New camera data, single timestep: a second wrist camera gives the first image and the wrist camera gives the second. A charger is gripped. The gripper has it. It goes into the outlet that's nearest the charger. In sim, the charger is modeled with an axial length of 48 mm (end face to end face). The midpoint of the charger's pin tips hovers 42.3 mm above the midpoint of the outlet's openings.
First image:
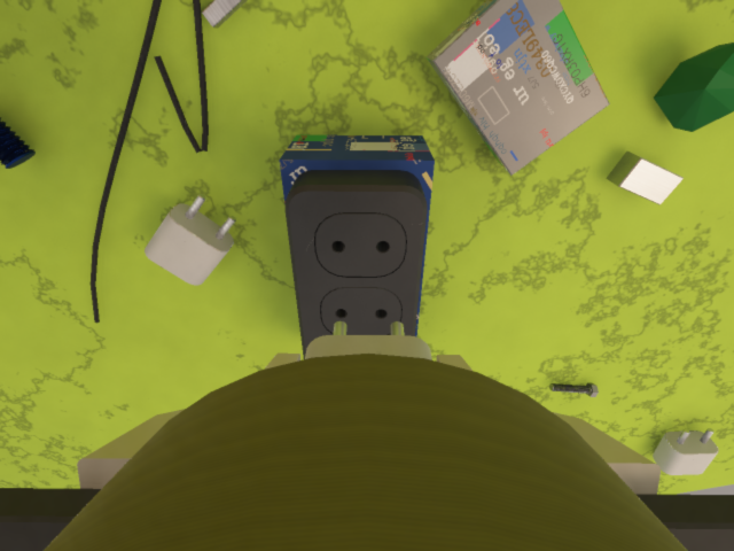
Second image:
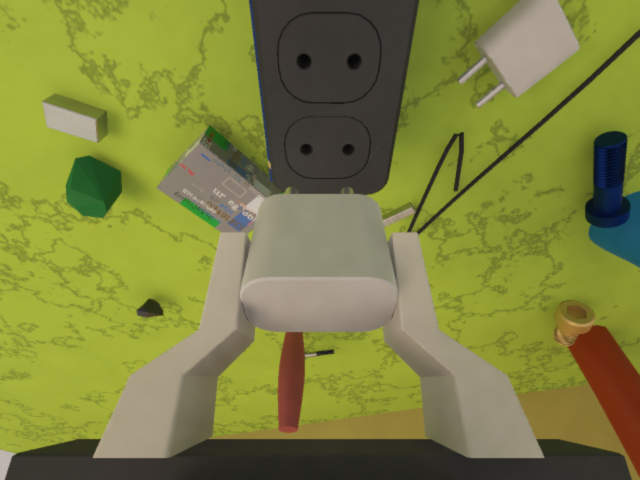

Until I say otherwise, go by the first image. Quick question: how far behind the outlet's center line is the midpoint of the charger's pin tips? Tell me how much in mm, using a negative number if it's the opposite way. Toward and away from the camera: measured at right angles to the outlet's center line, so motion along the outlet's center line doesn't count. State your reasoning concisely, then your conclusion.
The first image: leading end at (368, 325), outlet at (360, 246)
The second image: leading end at (319, 191), outlet at (327, 149)
Let g be the gap along the axis, d the offset away from the first image's camera, and s the offset to the right in the first image
s ≈ 3.8 mm
In the first image it looks 26.3 mm out along the axis: 0.48 g + 0.87 d - 0.02 s = 26.3
In the second image it looks 13.7 mm out along the axis: 0.47 g - 0.88 d - 0.06 s = 13.7
Solving: g = 42.5 mm, d = 6.9 mm
Answer: +6.9

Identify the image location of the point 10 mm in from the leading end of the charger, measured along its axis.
(368, 346)

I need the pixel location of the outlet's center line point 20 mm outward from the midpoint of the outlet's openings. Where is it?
(359, 272)

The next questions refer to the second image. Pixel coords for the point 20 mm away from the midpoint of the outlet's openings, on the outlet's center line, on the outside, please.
(328, 173)

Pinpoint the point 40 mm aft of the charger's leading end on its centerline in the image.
(319, 281)

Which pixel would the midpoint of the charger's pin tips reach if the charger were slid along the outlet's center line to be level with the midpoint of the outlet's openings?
(319, 135)

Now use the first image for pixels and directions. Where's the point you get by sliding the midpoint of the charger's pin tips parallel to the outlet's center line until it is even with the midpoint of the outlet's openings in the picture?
(369, 260)
